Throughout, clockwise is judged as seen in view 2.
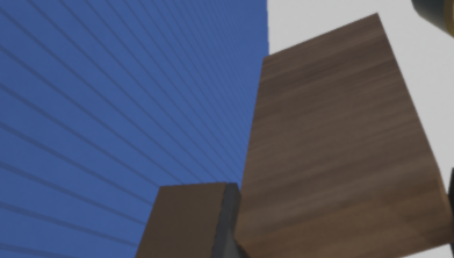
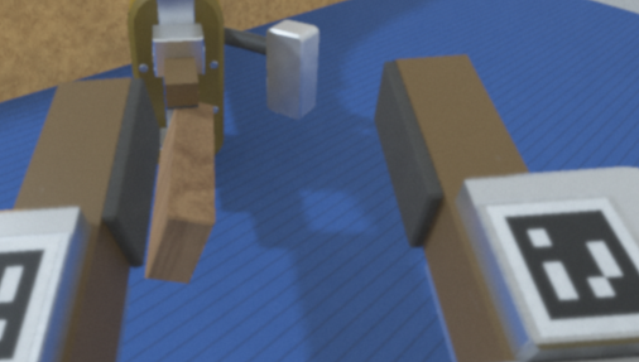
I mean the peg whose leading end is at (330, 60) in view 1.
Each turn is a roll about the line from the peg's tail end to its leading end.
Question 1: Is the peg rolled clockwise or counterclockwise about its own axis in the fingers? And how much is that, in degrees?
clockwise, 17 degrees
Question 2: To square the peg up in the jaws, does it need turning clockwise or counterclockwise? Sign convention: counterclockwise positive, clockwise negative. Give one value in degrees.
17
